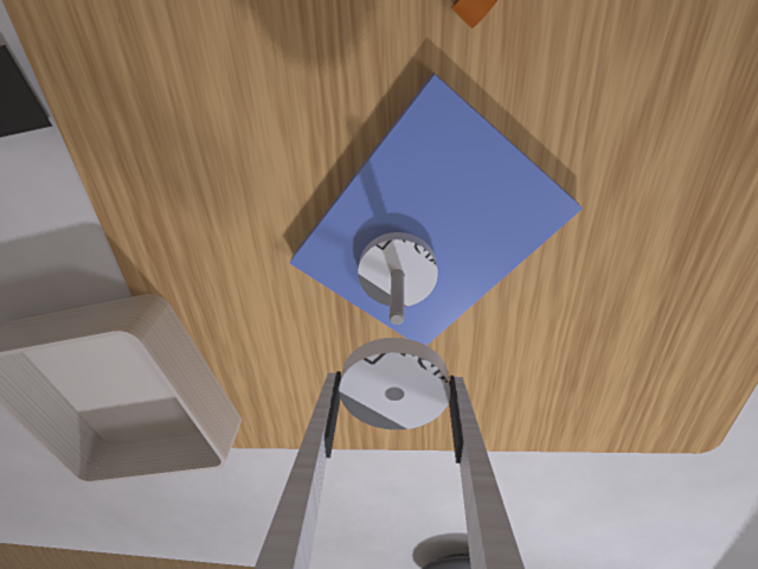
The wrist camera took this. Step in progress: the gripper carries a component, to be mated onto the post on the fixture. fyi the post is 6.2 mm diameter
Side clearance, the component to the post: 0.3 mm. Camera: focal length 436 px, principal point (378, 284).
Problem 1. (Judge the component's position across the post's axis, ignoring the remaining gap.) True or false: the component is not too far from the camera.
False
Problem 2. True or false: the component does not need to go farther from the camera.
True
